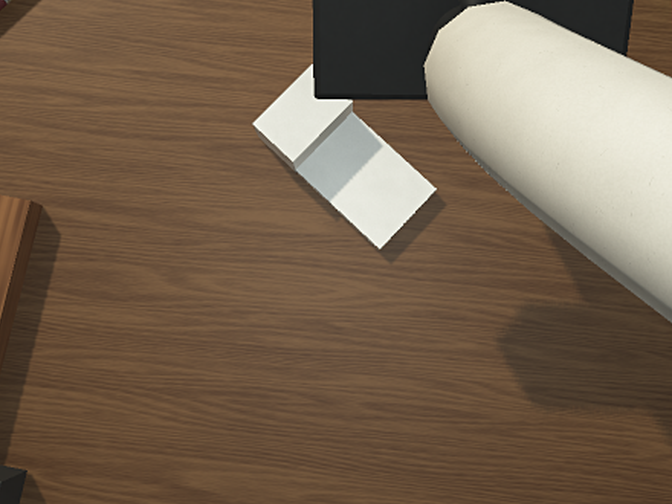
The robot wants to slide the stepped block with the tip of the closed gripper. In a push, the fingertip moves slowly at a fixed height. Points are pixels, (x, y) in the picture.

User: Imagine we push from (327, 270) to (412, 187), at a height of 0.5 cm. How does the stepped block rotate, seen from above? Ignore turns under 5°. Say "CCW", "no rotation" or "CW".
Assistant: CCW
